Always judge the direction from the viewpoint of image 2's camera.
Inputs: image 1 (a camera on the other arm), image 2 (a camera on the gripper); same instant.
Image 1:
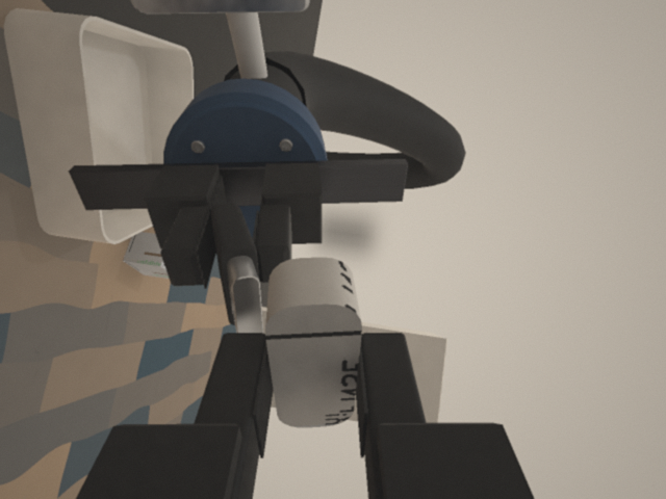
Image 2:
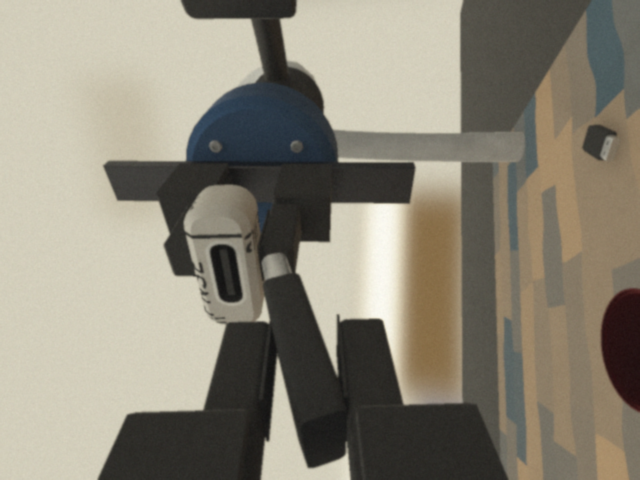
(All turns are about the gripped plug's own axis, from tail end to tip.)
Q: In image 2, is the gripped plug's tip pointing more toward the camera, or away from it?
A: Away
